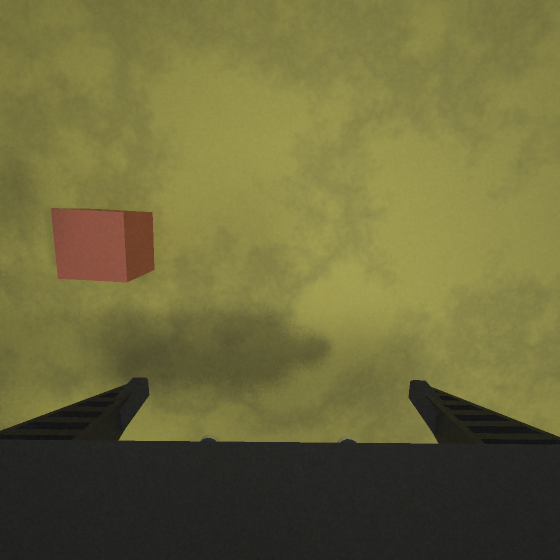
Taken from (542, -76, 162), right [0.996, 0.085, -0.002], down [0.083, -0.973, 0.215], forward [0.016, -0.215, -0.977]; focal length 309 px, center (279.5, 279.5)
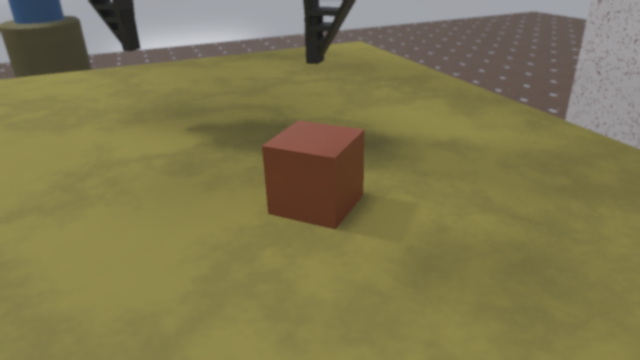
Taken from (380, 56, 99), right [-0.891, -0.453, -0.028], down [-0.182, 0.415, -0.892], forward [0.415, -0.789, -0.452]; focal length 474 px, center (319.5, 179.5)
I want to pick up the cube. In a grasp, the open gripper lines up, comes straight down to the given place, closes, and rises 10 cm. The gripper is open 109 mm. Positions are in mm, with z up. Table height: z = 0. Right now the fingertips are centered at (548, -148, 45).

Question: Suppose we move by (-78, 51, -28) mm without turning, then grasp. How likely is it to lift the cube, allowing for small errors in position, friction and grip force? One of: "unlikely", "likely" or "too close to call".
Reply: likely
